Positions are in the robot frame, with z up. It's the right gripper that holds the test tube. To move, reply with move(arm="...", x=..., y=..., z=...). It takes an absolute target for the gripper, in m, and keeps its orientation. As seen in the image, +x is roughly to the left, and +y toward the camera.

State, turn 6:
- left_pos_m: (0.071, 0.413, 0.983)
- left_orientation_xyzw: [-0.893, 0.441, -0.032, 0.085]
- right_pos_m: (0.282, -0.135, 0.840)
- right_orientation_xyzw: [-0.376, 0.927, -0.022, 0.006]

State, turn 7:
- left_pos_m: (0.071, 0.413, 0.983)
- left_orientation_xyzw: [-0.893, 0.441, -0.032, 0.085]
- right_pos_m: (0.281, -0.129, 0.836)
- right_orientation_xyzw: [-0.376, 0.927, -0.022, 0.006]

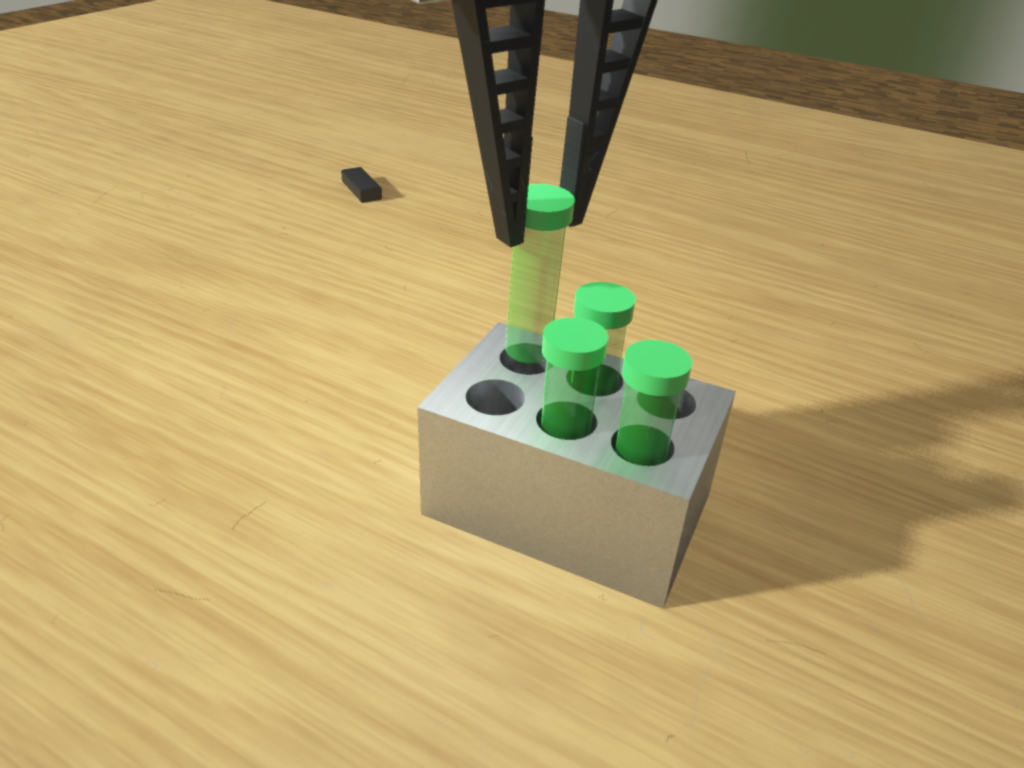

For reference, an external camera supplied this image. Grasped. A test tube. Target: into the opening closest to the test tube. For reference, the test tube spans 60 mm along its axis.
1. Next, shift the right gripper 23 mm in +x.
move(arm="right", x=0.304, y=-0.129, z=0.836)
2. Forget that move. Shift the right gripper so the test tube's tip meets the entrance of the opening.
move(arm="right", x=0.281, y=-0.129, z=0.833)
